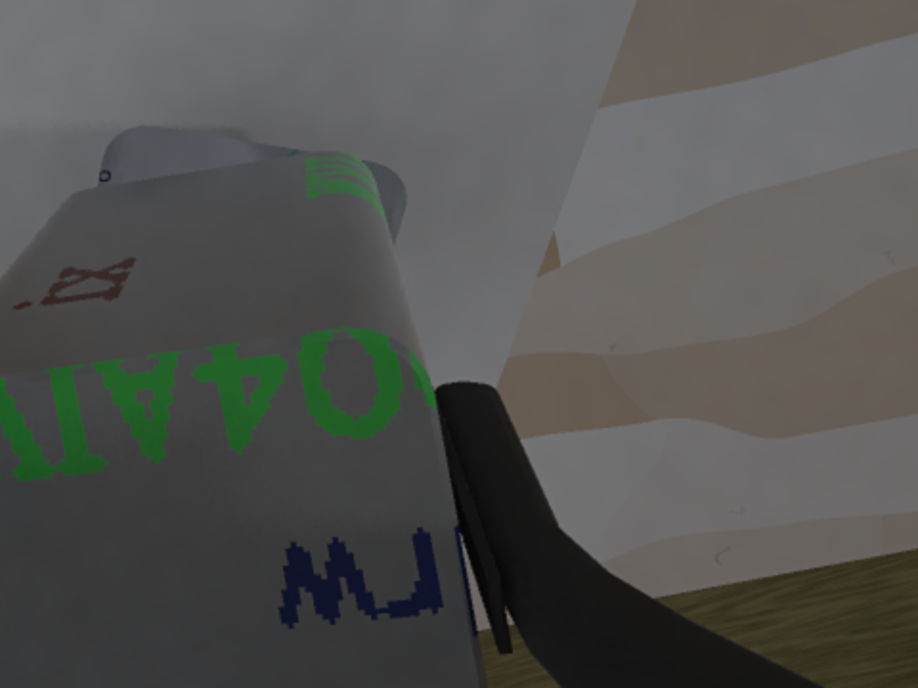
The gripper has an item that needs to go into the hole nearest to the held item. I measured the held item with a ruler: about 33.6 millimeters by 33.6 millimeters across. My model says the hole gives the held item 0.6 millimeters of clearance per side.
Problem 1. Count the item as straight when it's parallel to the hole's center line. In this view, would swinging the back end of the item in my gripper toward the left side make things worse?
Yes

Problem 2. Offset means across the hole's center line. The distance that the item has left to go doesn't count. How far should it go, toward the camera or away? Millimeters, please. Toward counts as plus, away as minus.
-4.4 mm

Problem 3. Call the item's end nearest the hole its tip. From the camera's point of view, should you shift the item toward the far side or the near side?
The far side

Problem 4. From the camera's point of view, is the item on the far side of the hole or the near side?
The near side

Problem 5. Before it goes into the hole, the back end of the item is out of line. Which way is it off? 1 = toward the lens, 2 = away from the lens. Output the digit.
1

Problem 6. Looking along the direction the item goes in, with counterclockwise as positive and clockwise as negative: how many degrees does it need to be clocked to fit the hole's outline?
-22.3°

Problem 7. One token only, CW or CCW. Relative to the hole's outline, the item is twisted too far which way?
CCW

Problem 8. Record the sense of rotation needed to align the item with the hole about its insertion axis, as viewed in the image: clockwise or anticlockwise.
clockwise
